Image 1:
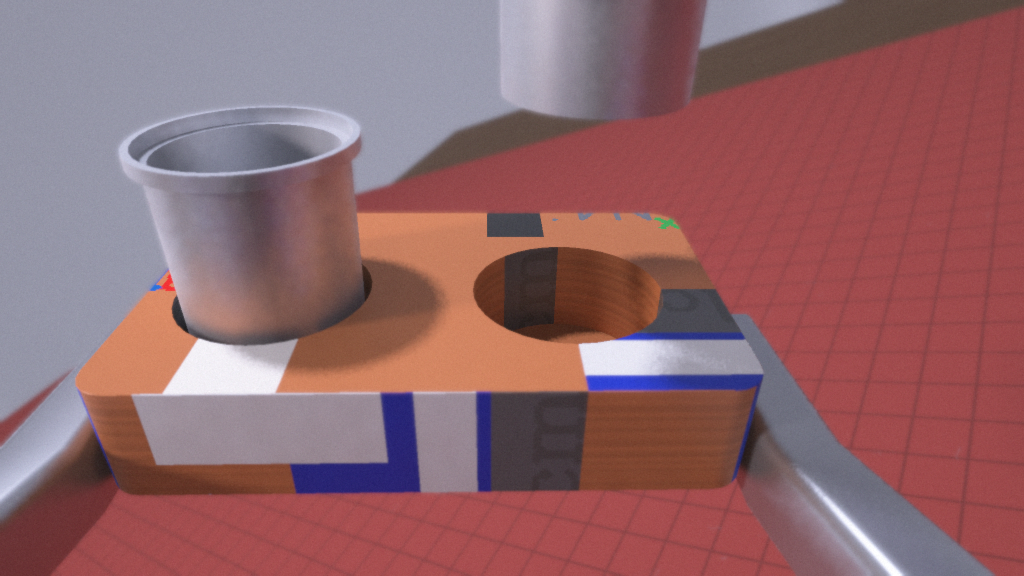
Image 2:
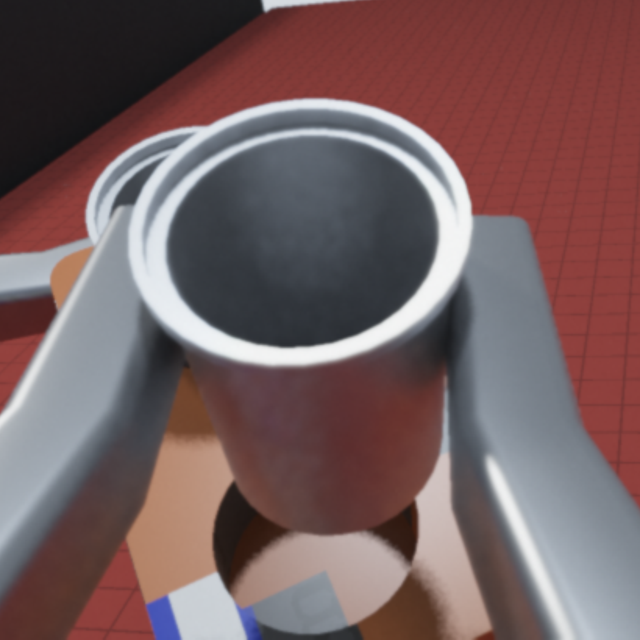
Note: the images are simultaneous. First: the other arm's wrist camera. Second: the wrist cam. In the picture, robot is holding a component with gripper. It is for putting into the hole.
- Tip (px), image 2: (335, 431)
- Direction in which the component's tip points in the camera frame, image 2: [0.00, 0.65, 0.76]
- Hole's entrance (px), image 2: (316, 527)
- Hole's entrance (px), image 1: (567, 289)
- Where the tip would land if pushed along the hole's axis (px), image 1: (579, 275)
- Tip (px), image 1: (594, 93)
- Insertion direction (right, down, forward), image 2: [0.00, 0.65, 0.76]
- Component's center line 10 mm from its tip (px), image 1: (600, 10)
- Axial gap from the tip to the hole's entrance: 27.2 mm
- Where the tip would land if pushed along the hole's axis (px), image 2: (351, 529)
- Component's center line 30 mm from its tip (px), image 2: (310, 272)
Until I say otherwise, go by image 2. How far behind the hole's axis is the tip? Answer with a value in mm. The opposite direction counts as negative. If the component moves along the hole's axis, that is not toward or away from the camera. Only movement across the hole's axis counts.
-1.4
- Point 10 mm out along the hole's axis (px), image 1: (571, 227)
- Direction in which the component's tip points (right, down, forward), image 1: [-0.01, 0.86, 0.51]
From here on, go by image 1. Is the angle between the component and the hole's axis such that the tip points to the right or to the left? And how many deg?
0°
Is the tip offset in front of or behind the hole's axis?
Behind
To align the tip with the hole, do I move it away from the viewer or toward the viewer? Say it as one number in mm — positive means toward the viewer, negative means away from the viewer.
4.3
